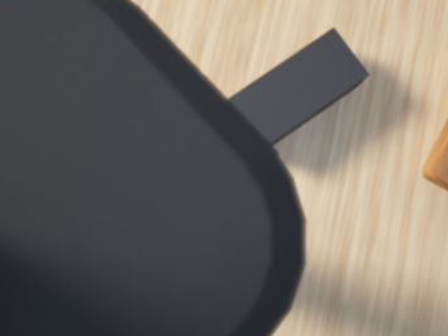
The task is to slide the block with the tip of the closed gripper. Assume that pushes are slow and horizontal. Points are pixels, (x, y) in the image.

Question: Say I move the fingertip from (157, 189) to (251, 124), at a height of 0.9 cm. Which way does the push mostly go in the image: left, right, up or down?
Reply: right

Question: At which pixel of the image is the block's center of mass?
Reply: (295, 93)

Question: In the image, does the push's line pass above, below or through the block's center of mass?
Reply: Through it

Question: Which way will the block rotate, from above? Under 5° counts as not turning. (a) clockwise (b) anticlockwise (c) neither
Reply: c
